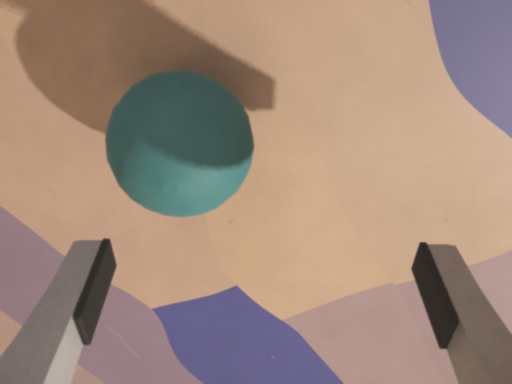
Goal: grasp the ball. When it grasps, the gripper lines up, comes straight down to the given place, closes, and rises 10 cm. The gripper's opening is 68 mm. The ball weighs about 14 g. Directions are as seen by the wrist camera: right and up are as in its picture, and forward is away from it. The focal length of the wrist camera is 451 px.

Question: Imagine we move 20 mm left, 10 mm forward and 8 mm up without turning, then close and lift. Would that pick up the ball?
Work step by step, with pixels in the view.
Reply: Open fingertips: [45, 212] and [319, 215]
Their height above the table: 27 mm
Way in: clear.
The fingers overlap it by 6 mm from their tips.
They meet a corner or a slope.
That's too steep for friction to hold.
Answer: No.

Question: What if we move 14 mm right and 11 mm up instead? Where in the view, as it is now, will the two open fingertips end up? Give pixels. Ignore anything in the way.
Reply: [177, 202] and [478, 206]

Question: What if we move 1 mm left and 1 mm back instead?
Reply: [106, 252] and [411, 255]
